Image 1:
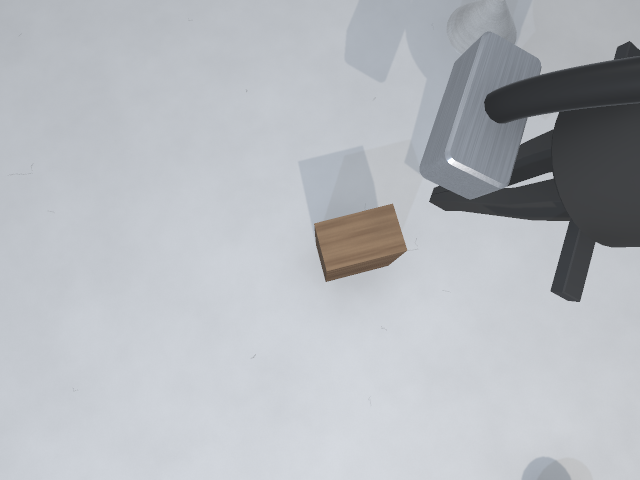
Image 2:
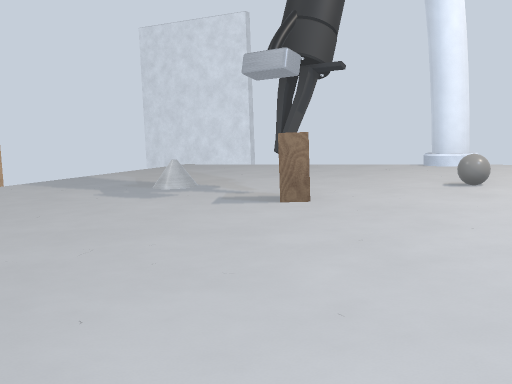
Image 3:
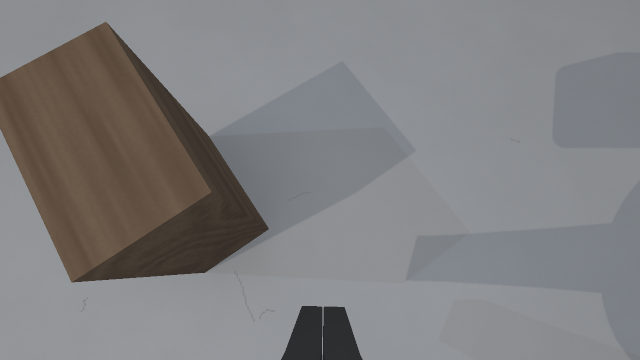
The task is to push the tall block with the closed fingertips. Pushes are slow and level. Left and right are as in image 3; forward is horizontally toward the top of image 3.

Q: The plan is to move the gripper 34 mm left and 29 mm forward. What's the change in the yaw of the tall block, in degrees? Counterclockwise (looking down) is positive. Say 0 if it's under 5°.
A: 0
